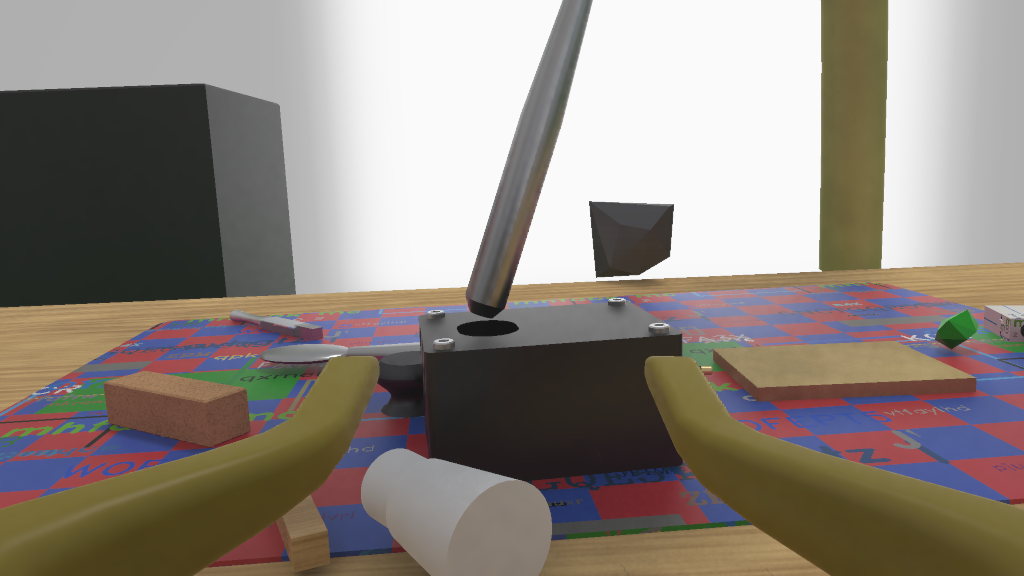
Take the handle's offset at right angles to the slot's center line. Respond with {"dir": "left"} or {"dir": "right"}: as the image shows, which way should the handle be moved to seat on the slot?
{"dir": "right"}

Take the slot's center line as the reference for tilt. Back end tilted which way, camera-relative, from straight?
Away from the camera.

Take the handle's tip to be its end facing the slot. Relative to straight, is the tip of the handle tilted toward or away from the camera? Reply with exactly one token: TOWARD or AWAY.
TOWARD

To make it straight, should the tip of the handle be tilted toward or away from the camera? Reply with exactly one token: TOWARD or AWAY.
AWAY

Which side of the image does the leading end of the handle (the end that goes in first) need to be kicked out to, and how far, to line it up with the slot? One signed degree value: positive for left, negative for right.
-20°
